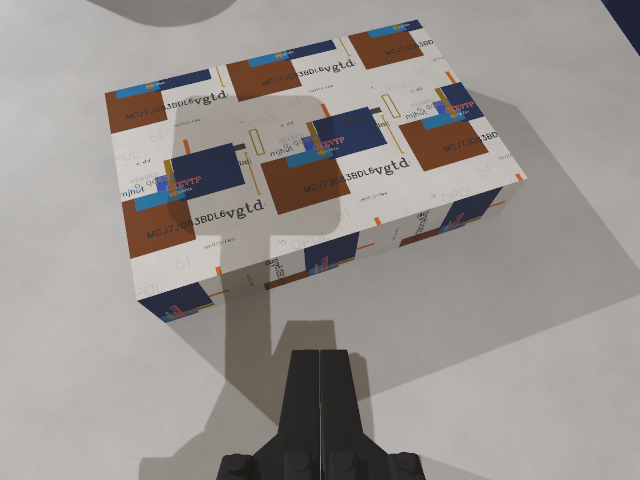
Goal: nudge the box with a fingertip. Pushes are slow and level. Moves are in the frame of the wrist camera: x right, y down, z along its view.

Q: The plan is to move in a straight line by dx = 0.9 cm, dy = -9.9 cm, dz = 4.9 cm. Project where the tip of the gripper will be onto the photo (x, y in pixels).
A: (339, 124)

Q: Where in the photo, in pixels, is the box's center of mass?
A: (304, 154)

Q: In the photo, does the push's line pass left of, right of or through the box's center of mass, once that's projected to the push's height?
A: Right of it

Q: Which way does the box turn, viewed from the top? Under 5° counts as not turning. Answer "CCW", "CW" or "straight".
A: CCW
